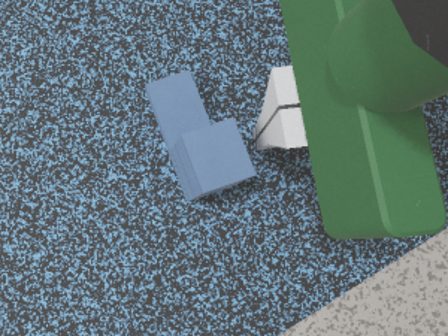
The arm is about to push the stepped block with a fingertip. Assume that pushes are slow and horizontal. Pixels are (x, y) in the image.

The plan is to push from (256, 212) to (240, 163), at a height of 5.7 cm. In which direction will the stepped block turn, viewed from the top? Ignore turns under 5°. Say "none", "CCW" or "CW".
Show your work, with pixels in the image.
In the image, it goes mostly up.
The center of mass is at (202, 152). Projected to the push's height, it's at (211, 144).
The push's line passes right of the center of mass.
Pushing up, right of the center of mass, turns it counterclockwise.
Answer: CCW
